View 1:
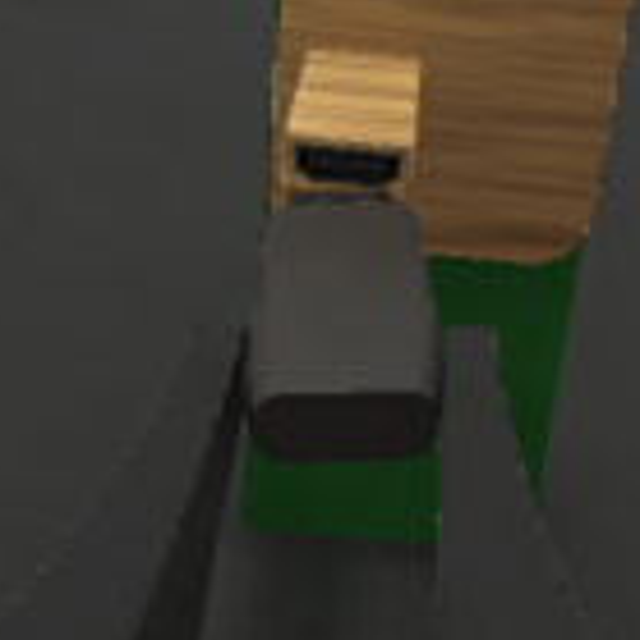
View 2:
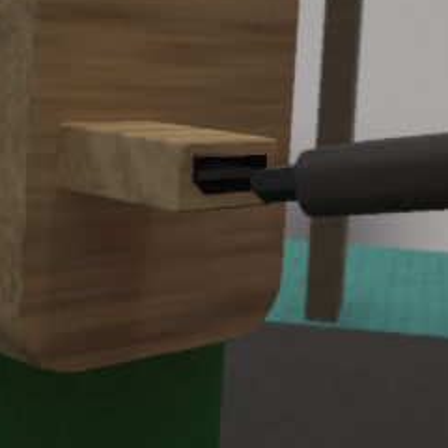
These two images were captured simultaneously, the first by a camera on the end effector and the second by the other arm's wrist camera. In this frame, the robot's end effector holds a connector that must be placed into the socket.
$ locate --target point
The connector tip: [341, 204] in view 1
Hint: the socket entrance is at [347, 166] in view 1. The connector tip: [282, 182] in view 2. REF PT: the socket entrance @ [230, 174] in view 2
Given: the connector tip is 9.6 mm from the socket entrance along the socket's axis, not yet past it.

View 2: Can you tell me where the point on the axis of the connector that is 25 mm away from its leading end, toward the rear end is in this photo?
[444, 169]
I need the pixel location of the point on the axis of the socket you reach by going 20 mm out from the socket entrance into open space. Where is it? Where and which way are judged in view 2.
[341, 193]
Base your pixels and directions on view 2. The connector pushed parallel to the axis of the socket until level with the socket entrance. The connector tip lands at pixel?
[231, 173]
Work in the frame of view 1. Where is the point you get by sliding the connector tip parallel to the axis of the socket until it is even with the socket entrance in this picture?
[347, 166]
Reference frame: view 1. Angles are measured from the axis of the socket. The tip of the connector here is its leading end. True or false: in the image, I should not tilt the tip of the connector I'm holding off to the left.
True
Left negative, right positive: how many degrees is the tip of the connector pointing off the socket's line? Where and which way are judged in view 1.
-4.6°
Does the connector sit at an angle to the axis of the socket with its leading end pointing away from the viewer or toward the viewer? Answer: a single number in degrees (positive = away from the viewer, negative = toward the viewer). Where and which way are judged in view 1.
11.0
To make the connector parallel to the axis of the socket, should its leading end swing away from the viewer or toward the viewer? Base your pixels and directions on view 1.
Toward
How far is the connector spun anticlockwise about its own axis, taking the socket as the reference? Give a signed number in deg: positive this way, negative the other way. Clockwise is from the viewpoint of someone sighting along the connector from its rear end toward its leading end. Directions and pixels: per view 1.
3.6
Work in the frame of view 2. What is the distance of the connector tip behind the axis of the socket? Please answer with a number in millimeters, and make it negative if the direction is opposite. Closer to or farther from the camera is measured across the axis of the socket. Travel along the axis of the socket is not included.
0.0
